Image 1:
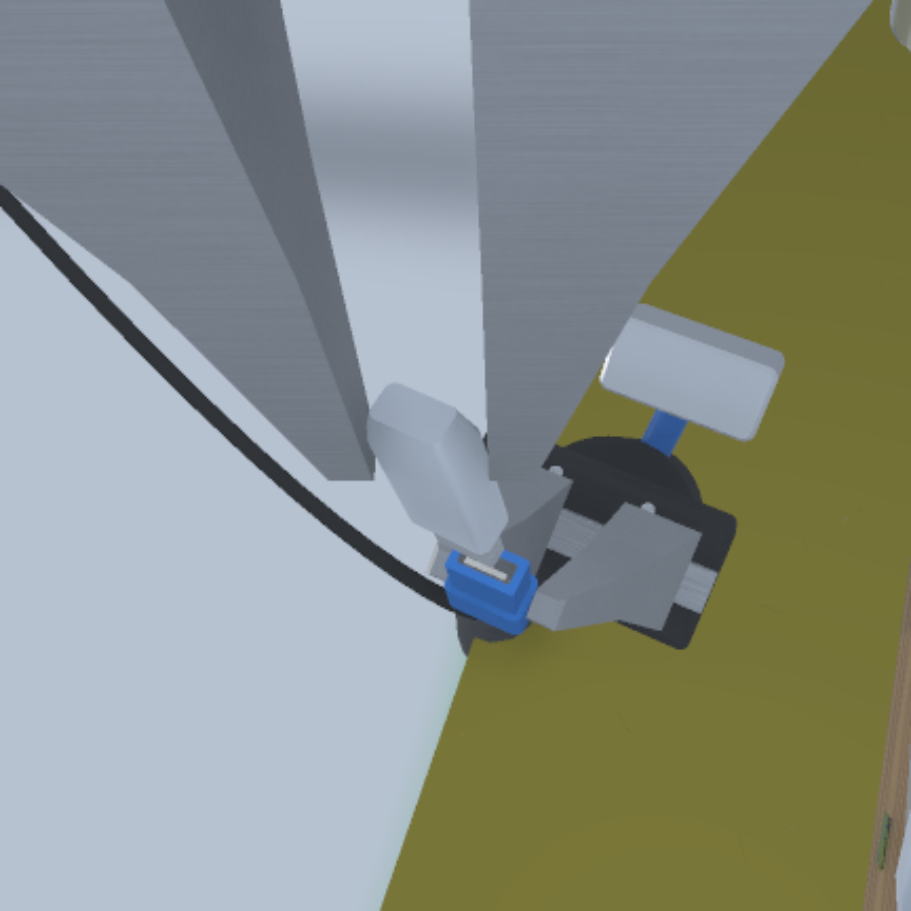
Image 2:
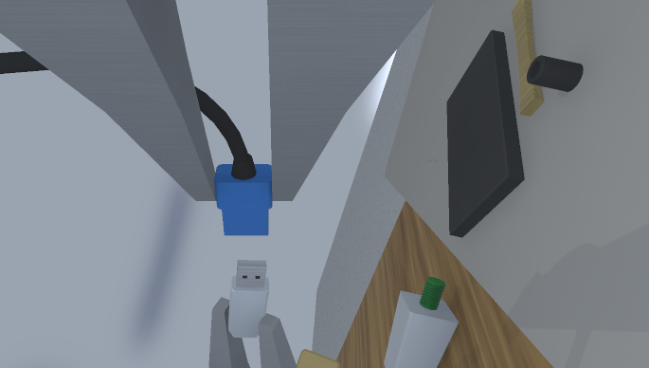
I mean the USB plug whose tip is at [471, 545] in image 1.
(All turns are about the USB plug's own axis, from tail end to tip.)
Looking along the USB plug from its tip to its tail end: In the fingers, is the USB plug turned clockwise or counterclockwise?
Counterclockwise
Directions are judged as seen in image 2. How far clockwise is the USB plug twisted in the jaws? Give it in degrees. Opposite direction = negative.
-30
